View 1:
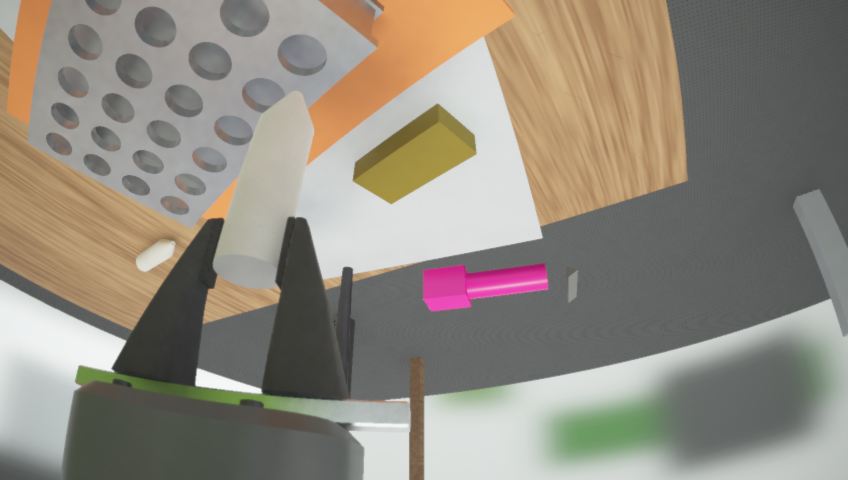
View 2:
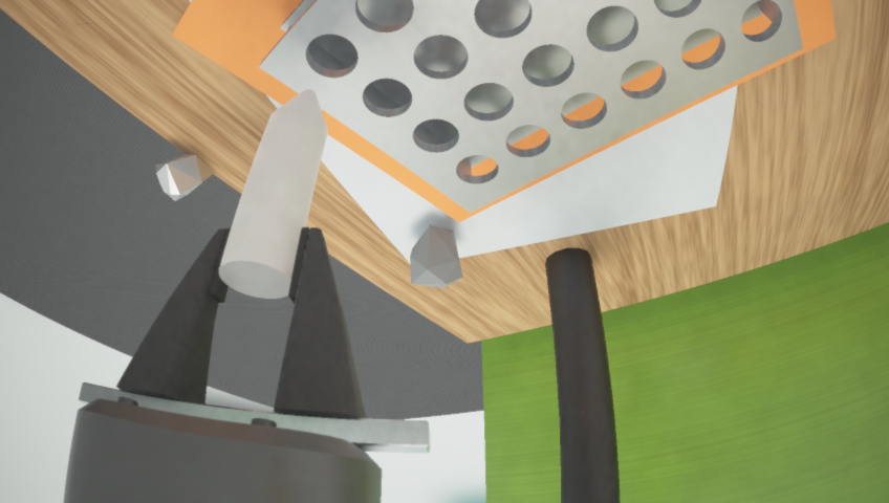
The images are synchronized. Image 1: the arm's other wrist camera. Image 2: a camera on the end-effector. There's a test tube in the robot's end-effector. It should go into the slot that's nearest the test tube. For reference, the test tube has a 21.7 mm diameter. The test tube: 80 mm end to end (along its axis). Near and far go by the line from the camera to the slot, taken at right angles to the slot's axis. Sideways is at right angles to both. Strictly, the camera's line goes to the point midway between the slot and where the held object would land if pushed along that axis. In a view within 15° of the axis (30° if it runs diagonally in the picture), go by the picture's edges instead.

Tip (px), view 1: (296, 96)
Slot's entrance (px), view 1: (302, 55)
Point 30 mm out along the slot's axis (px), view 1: (286, 96)
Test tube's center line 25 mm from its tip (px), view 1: (282, 138)
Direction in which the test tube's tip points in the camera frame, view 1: [0.00, -0.85, 0.53]
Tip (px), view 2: (309, 94)
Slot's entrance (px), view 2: (331, 56)
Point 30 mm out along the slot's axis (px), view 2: (317, 99)
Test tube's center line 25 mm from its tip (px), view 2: (294, 139)
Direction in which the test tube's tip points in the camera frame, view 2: [0.00, -0.85, 0.53]
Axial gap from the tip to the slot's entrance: 0.0285 m
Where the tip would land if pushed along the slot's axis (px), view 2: (323, 54)
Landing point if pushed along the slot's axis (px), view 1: (309, 57)
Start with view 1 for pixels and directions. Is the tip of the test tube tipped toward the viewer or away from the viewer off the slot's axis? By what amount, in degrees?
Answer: 0°
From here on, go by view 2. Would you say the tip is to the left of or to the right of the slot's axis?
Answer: Left
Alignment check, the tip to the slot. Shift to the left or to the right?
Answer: Right
